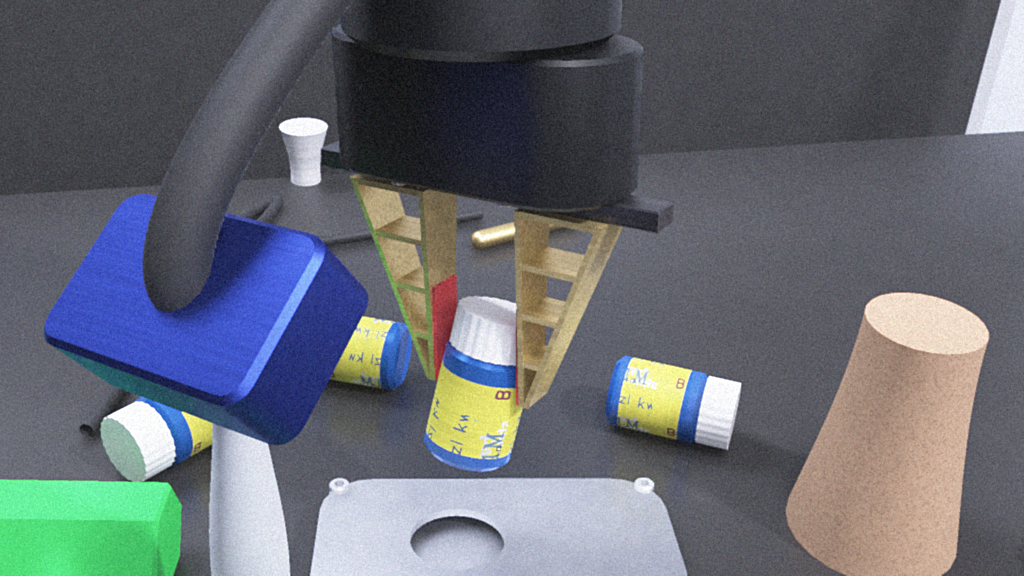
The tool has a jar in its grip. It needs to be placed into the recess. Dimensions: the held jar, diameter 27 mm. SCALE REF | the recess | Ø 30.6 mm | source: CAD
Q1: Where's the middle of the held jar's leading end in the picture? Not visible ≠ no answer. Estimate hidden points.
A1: (465, 453)

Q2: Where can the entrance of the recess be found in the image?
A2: (457, 538)

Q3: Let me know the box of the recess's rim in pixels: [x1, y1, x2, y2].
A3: [410, 509, 504, 569]

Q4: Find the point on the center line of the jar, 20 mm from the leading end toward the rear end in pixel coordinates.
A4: (479, 394)

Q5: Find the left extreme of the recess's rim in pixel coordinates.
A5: (409, 537)

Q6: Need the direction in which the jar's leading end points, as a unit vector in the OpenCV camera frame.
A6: [-0.23, 0.94, 0.26]

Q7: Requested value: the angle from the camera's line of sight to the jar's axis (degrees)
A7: 66

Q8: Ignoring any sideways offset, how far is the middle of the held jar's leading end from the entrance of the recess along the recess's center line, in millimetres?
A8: 32.0 mm

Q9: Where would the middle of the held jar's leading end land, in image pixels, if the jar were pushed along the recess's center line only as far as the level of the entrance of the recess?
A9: (462, 537)

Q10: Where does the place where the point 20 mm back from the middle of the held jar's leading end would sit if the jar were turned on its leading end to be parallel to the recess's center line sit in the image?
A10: (467, 397)

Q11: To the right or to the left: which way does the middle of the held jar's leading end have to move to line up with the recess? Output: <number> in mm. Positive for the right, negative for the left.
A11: -1.7

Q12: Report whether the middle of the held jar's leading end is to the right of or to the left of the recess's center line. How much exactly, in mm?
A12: 1.7 mm right

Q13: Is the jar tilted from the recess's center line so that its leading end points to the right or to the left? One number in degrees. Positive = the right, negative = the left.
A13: -11

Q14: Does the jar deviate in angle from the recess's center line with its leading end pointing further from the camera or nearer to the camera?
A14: nearer
